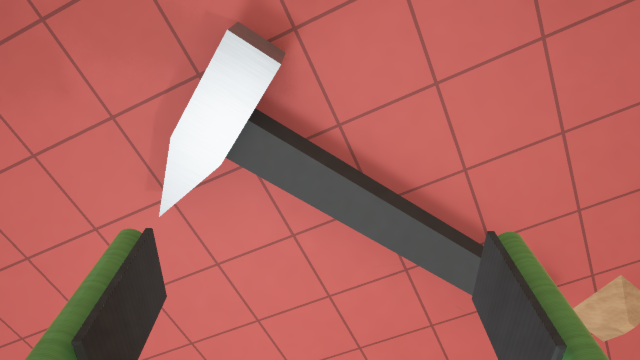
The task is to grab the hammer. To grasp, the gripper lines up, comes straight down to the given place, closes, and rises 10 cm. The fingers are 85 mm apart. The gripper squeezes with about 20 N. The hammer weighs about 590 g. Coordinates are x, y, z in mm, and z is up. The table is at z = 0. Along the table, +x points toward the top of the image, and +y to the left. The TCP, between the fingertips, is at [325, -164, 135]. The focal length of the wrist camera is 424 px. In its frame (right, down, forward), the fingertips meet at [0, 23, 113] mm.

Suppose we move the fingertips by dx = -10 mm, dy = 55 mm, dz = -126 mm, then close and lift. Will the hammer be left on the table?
Yes.
